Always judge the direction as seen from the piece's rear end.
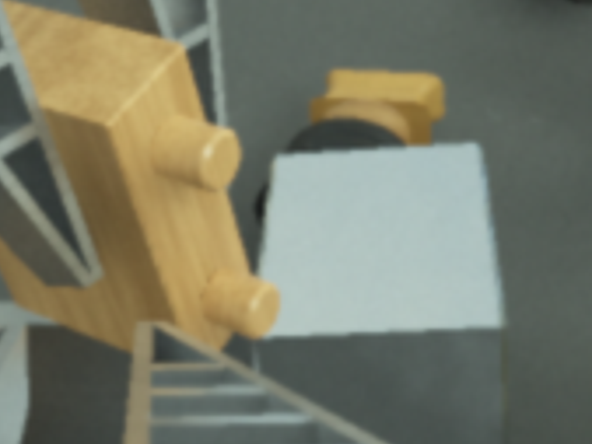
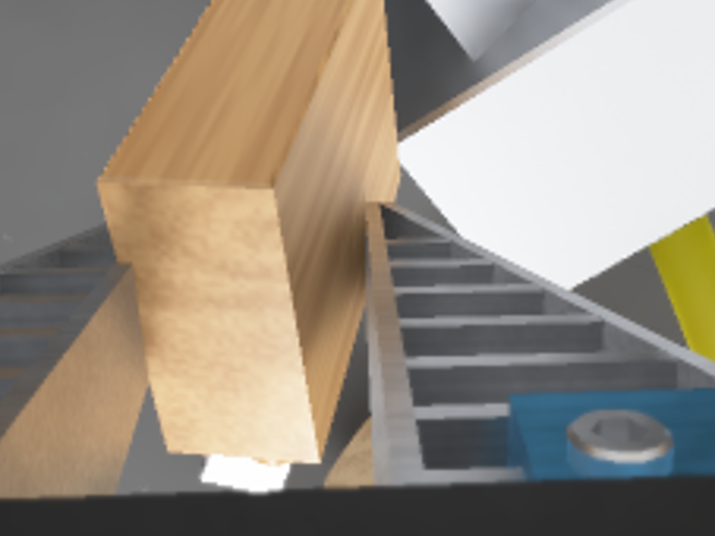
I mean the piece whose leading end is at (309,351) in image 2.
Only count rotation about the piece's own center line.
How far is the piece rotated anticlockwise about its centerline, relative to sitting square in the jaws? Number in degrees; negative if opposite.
-12
